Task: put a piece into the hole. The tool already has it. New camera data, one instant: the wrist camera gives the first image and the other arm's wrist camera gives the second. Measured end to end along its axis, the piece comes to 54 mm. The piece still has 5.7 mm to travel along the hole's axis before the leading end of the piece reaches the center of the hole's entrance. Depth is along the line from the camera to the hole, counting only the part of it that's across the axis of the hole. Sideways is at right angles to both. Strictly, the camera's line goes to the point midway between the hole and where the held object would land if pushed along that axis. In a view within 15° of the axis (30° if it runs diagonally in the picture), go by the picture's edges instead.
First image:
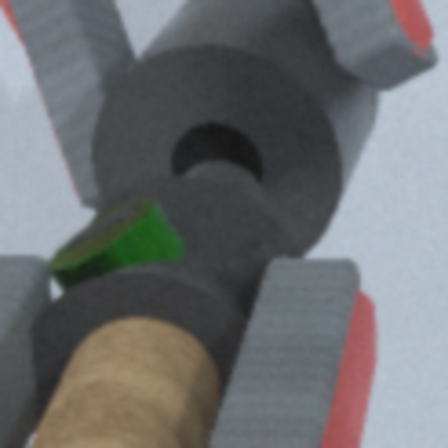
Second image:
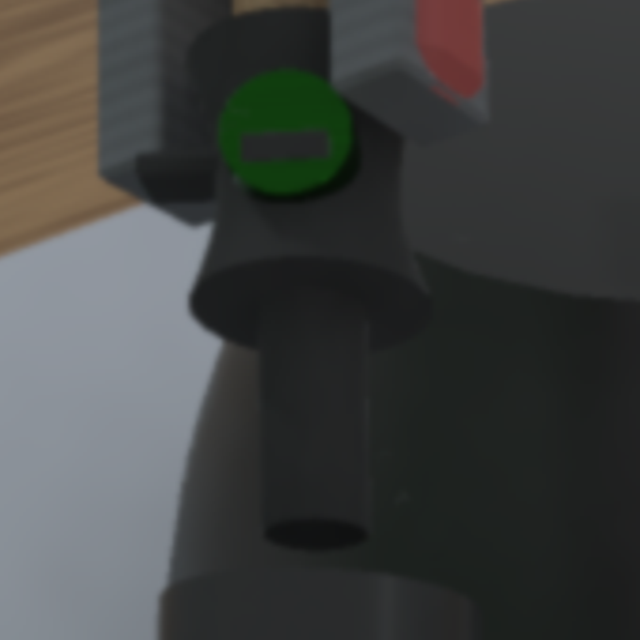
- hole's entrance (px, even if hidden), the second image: [321, 609]
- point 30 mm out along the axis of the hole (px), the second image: [333, 191]

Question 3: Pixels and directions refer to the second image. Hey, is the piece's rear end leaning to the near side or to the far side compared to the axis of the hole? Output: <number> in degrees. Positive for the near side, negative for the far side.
-2
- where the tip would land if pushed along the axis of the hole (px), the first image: [234, 178]
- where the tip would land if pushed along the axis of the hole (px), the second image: [313, 615]
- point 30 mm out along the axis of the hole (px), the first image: [128, 310]

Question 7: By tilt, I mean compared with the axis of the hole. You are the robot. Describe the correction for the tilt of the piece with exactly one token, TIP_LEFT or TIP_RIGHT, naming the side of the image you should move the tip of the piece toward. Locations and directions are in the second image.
TIP_LEFT
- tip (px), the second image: [316, 535]
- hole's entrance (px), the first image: [216, 166]

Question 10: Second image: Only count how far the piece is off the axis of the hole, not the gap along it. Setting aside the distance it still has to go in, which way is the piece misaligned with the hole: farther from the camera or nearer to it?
Farther
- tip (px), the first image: [221, 202]
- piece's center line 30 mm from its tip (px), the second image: [308, 132]
